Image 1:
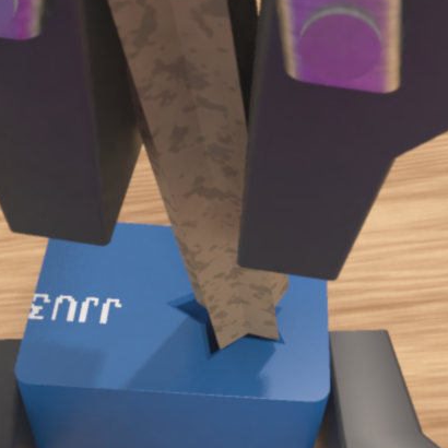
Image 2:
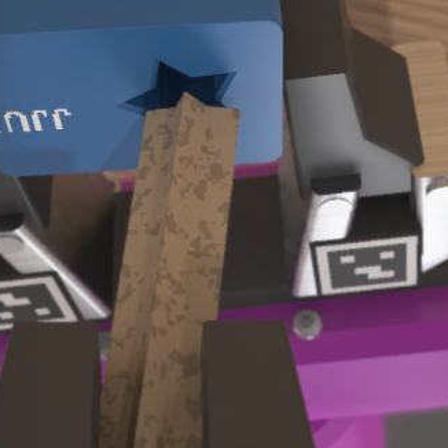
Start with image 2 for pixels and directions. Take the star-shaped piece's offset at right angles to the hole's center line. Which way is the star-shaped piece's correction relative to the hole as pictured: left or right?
Left
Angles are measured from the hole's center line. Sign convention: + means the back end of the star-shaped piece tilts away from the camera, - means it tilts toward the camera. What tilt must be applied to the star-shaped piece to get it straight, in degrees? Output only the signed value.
-11
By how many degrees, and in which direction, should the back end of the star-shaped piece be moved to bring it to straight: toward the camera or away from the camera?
11°, toward the camera
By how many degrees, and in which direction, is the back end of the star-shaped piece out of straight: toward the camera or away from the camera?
11°, away from the camera
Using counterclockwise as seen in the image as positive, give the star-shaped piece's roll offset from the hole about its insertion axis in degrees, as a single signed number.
-9
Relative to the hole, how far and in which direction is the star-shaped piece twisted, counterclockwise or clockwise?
It's twisted 9° clockwise.
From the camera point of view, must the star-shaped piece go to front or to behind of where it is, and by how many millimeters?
To front, 1.0 mm
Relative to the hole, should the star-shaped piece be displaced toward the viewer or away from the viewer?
Toward the viewer
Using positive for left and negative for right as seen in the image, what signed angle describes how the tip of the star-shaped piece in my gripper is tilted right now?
-8°
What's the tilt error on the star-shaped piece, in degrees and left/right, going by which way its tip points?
8° right
